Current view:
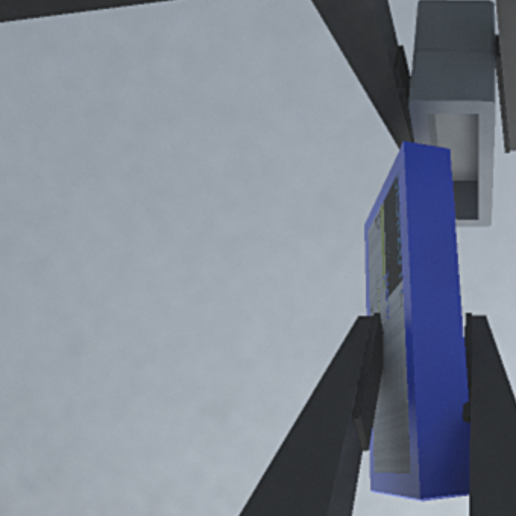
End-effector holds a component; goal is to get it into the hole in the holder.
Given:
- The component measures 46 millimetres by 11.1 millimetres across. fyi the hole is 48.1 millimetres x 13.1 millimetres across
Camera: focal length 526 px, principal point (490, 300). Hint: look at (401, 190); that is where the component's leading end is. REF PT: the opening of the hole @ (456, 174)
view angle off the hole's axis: 52 degrees
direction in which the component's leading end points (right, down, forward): [-0.08, -0.96, 0.27]
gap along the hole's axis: 13 mm
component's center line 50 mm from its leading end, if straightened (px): (386, 370)
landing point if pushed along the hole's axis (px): (405, 150)

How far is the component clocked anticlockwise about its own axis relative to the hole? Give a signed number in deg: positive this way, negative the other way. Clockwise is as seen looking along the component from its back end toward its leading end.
-22

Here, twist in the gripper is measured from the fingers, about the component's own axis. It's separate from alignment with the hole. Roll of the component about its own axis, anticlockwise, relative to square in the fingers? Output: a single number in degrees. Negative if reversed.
-23

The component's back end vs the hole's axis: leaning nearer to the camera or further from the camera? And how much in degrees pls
further, 8 degrees

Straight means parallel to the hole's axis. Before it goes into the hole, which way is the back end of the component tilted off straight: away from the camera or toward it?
The back end is tilted 8° away from the camera.

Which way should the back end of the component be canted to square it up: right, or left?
It should be canted left.

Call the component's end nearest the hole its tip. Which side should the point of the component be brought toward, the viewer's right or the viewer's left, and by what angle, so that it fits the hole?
The viewer's right, 6°

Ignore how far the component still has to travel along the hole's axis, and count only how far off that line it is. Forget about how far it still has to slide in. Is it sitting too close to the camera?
Yes

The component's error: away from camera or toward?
Toward the camera.
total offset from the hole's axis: 17 mm
